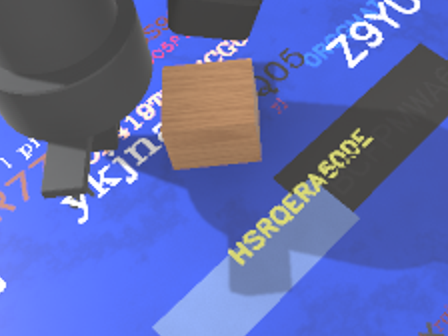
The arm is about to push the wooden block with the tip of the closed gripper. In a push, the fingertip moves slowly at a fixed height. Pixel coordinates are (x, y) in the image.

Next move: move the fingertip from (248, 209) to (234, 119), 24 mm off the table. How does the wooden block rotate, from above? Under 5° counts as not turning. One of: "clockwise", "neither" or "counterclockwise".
counterclockwise
